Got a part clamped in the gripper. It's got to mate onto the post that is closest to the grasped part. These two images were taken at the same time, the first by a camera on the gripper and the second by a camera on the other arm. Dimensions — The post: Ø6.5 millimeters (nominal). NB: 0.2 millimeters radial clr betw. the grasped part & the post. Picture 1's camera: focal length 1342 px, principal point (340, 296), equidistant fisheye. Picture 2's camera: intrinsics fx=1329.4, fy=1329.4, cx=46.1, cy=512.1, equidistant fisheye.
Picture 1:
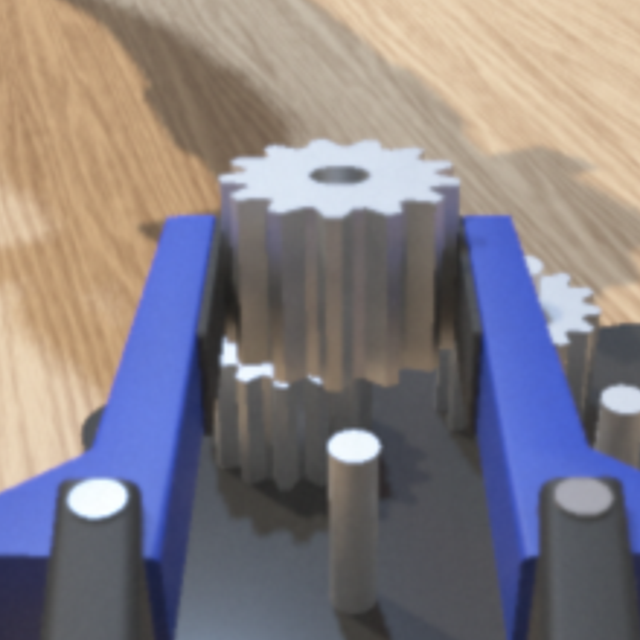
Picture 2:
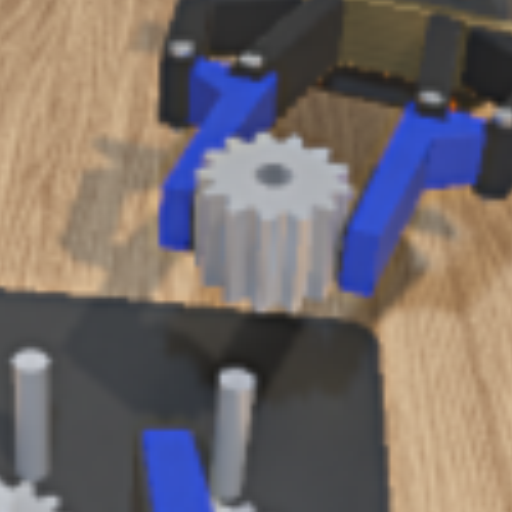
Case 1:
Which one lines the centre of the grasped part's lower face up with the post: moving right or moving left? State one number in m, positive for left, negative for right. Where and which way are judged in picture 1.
-0.0016
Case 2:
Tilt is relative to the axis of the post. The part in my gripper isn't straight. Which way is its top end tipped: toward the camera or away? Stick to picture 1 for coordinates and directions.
Away from the camera.
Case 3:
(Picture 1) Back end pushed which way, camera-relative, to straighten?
Toward the camera.
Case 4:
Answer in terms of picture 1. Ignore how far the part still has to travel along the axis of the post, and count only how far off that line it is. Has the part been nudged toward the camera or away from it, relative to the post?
Toward it
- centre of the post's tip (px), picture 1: (353, 446)
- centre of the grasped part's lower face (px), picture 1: (340, 337)
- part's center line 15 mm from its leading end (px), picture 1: (340, 215)
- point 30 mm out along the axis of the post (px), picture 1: (354, 240)
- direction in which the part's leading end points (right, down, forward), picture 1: [0.00, 0.91, 0.41]
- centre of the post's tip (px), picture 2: (237, 380)
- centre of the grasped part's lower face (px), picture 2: (267, 265)
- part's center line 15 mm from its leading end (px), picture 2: (272, 197)
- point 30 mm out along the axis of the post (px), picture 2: (251, 240)
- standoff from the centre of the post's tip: 0.0213 m
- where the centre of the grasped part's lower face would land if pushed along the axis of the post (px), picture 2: (256, 361)
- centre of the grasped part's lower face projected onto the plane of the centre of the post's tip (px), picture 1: (341, 481)
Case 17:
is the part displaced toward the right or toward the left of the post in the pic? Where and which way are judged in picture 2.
toward the right
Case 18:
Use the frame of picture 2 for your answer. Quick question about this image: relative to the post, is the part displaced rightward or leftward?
It's displaced rightward.
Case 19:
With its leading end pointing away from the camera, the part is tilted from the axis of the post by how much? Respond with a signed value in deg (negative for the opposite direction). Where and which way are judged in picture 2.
+7
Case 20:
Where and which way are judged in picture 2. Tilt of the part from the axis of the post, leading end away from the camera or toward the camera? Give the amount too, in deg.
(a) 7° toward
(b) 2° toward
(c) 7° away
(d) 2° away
c
